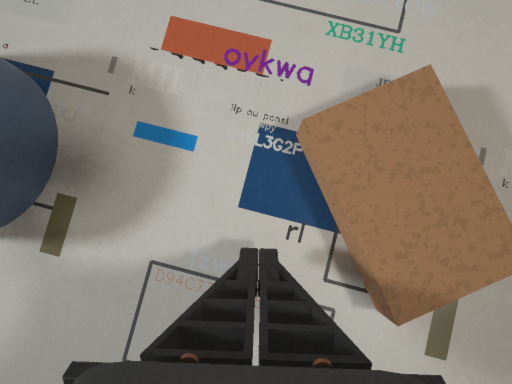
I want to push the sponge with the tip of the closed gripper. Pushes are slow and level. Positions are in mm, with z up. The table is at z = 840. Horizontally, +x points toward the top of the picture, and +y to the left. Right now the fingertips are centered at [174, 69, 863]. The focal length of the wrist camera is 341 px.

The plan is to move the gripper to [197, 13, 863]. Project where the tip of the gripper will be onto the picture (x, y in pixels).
[375, 206]

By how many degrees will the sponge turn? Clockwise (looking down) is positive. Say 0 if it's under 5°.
0
